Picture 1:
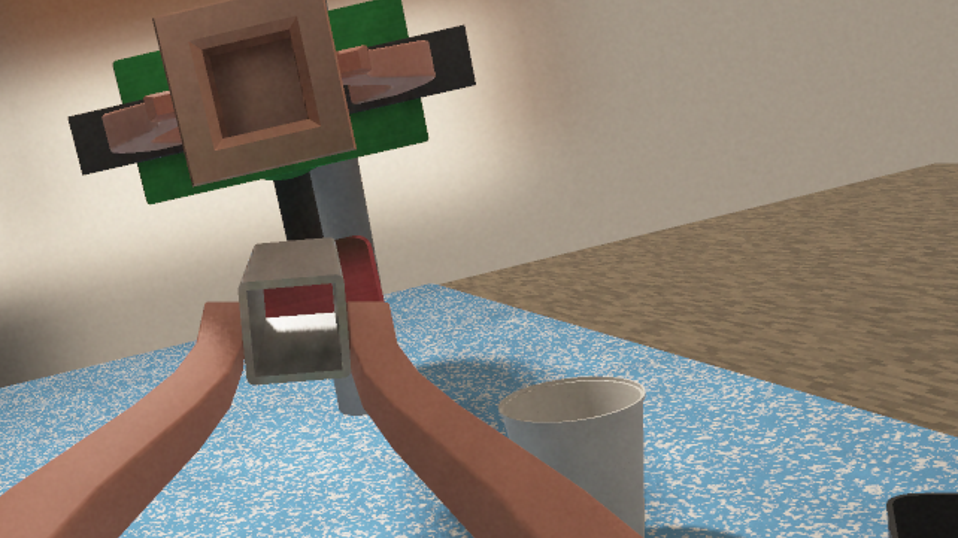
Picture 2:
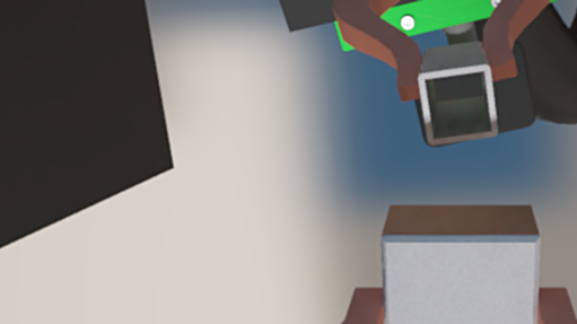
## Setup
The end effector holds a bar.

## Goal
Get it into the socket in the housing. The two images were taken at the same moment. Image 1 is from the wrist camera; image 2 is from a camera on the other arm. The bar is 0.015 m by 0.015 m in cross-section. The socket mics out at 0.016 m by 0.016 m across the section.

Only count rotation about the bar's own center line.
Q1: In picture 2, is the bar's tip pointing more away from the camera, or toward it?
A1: Toward
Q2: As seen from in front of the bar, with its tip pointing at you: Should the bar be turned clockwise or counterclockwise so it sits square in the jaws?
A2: Counterclockwise
